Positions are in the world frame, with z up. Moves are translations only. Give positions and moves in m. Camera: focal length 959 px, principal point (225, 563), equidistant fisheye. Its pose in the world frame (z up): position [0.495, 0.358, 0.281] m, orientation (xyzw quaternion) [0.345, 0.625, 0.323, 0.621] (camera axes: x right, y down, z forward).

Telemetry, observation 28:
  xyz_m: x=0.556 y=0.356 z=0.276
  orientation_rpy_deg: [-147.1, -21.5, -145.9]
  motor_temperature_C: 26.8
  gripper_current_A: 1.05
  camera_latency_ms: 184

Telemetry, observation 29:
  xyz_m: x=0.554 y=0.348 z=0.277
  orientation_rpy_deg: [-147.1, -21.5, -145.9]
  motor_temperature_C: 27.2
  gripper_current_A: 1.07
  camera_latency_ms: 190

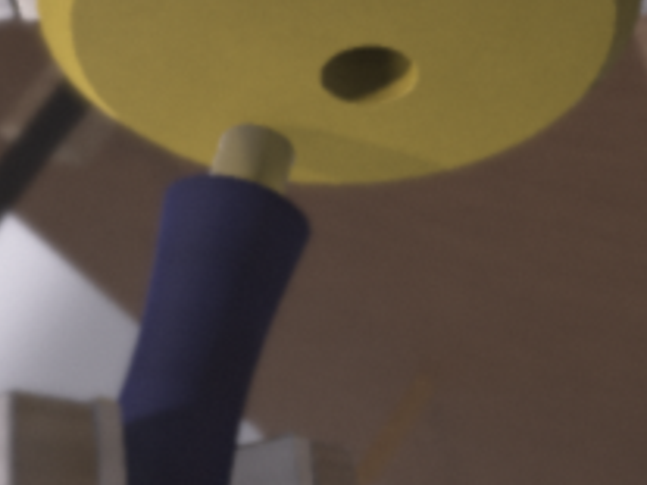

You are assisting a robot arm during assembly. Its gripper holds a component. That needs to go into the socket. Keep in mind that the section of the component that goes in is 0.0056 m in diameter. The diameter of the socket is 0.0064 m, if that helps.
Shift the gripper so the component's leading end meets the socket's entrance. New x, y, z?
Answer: x=0.547 y=0.353 z=0.271
